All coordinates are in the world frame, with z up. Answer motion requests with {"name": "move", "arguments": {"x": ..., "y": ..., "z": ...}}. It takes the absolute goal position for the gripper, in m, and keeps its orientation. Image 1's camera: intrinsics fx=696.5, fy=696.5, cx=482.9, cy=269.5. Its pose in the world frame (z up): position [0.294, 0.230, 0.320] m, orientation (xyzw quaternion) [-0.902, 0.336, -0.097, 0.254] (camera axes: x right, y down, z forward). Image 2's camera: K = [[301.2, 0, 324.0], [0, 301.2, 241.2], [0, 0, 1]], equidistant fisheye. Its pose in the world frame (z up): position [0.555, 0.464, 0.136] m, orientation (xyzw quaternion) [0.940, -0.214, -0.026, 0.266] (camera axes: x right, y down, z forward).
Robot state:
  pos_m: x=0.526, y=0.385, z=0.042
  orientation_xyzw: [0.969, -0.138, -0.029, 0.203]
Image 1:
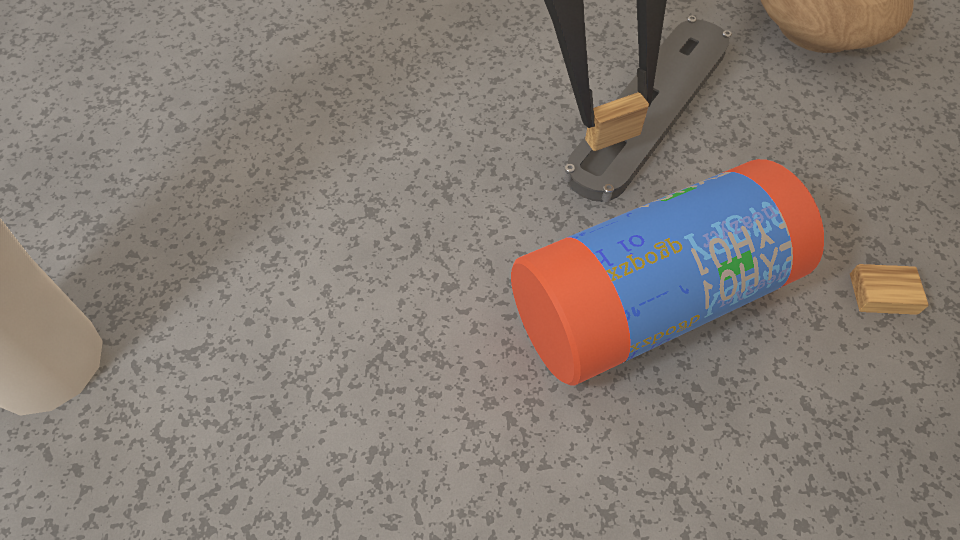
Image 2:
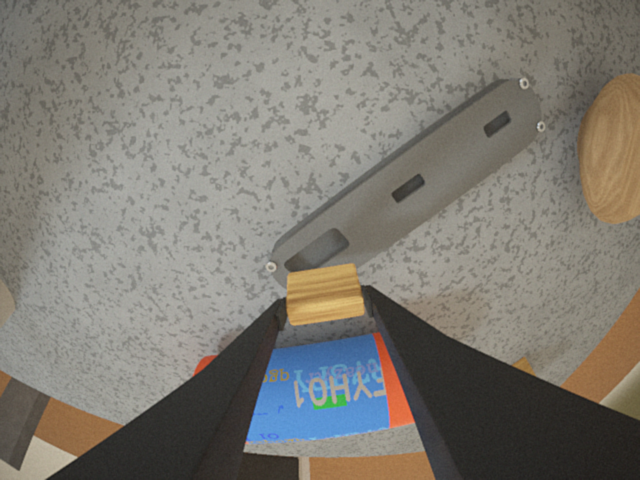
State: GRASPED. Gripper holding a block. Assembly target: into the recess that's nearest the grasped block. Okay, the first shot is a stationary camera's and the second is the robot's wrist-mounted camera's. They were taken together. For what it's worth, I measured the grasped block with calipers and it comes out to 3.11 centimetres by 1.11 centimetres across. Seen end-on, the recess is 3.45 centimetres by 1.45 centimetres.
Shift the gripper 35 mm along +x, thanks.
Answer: {"name": "move", "arguments": {"x": 0.561, "y": 0.385, "z": 0.042}}
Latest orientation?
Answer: [0.969, -0.138, -0.029, 0.203]
